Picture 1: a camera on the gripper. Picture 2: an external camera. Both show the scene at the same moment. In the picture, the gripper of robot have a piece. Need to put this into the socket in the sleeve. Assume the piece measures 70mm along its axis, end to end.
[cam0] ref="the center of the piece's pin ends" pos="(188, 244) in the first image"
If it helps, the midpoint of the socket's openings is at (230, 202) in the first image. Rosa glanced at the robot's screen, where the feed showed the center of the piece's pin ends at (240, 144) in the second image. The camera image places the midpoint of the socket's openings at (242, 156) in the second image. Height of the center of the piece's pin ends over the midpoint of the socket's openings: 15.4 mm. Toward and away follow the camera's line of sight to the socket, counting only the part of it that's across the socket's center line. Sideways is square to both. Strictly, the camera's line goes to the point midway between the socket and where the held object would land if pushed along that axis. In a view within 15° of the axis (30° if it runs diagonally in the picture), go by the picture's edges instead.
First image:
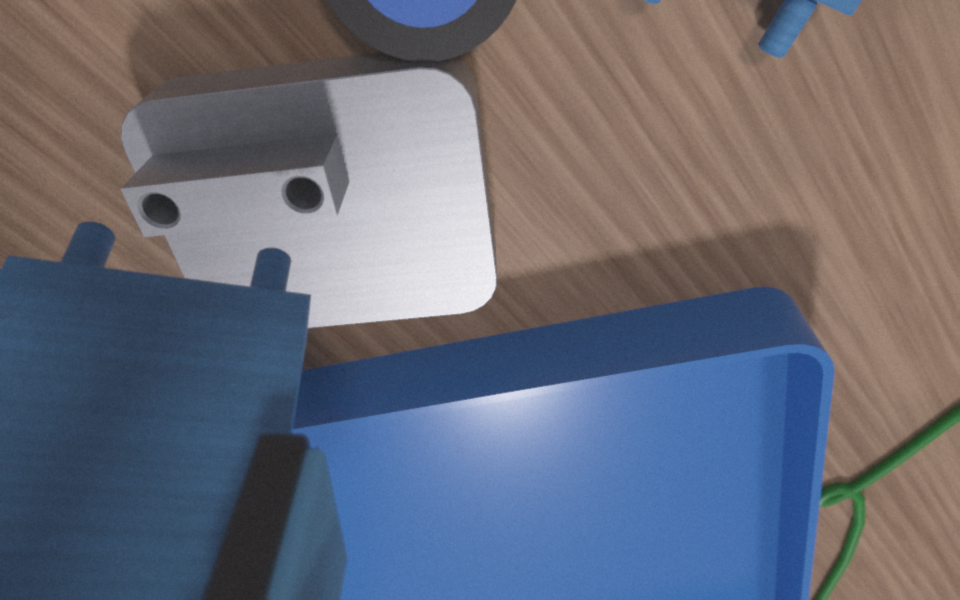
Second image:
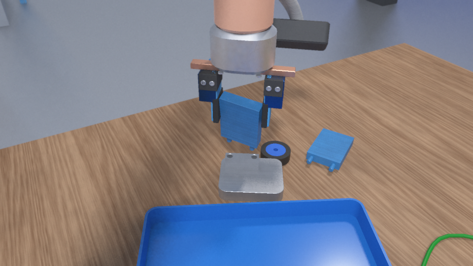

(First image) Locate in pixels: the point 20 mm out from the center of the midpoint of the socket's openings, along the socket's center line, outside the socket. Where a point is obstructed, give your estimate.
(192, 262)
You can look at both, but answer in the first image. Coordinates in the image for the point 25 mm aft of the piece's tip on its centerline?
(146, 374)
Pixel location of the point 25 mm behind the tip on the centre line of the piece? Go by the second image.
(240, 130)
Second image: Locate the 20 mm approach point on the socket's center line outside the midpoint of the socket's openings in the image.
(242, 142)
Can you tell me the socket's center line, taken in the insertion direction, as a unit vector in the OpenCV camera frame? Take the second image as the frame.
[-0.01, 0.81, 0.59]
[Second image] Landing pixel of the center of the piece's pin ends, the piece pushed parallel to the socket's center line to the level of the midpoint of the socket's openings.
(240, 155)
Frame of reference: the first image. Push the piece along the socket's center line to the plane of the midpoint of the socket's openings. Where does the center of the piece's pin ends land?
(218, 199)
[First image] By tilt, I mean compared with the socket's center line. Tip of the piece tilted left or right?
Left
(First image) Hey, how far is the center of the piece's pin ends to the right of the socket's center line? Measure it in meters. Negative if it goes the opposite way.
-0.0020
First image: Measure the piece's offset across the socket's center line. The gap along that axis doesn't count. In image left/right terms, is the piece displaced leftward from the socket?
Yes
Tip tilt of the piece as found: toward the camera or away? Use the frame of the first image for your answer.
As found, the tip is tilted 11° toward the camera.
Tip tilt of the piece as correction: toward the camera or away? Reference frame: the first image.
As correction, the tip should be tilted 11° away from the camera.
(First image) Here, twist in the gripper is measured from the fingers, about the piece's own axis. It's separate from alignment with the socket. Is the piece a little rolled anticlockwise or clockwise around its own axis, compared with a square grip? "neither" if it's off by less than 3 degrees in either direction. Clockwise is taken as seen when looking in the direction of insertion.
clockwise
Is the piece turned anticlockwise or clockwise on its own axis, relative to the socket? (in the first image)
clockwise
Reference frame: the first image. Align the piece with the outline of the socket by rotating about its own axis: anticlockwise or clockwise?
anticlockwise
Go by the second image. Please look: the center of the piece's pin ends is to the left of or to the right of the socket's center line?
left
